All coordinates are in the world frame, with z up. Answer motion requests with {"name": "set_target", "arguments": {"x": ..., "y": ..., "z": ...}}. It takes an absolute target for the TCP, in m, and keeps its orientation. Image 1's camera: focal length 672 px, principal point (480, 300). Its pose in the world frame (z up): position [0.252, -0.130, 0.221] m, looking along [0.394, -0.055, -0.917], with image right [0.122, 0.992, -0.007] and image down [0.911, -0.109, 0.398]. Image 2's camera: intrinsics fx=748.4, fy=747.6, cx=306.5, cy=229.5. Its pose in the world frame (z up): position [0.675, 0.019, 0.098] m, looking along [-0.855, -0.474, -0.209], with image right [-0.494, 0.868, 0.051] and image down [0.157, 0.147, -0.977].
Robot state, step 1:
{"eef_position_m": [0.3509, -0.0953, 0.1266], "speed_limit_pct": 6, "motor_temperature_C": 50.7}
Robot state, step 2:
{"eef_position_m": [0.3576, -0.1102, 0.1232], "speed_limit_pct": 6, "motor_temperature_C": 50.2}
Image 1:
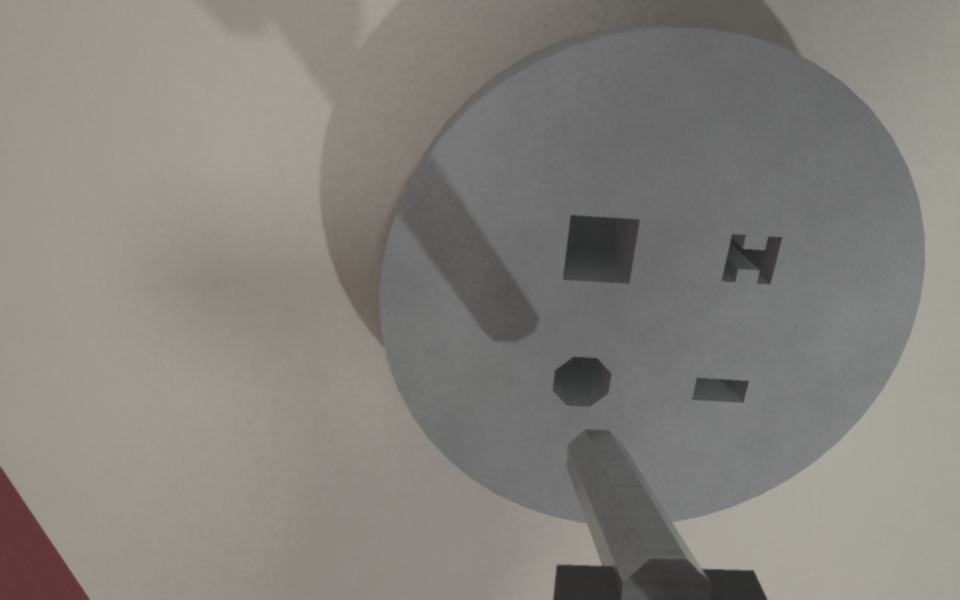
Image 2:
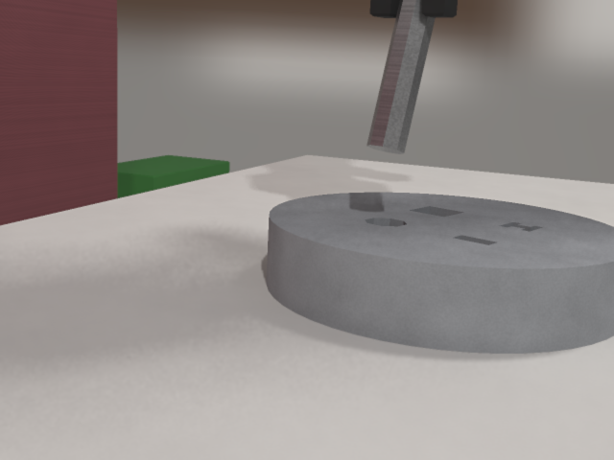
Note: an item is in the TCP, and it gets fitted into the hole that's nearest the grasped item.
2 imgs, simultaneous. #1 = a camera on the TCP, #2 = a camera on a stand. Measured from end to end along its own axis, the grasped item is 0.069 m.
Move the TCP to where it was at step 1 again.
{"name": "set_target", "arguments": {"x": 0.3509, "y": -0.0953, "z": 0.1266}}
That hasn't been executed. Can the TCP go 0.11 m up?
{"name": "set_target", "arguments": {"x": 0.3576, "y": -0.1102, "z": 0.2332}}
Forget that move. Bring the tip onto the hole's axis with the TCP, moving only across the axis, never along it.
{"name": "set_target", "arguments": {"x": 0.3532, "y": -0.1093, "z": 0.1232}}
